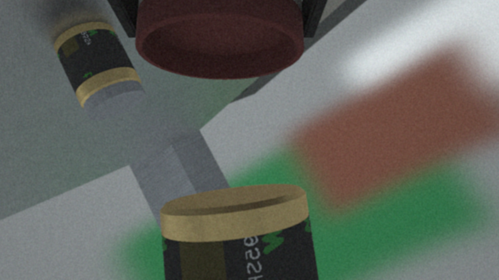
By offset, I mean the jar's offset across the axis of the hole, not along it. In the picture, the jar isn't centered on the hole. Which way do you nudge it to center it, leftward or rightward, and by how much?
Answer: Leftward, 6 mm
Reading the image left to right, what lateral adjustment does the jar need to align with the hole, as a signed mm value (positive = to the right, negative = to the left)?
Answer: -6 mm
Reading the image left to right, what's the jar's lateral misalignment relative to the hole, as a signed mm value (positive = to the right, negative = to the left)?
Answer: +6 mm
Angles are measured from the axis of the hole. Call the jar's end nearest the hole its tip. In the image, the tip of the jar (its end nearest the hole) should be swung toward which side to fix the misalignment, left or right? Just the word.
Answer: right
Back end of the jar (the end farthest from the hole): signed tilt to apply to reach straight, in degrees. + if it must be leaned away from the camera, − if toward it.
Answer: -5°
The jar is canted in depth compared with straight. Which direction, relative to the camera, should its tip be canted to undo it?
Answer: Away from the camera
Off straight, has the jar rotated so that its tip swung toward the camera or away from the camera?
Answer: Toward the camera
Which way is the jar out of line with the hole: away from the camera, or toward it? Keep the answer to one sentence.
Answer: It is out of line away from the camera.
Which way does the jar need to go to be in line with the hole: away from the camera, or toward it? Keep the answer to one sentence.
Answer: It needs to go toward the camera.
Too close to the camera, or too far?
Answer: Too far.
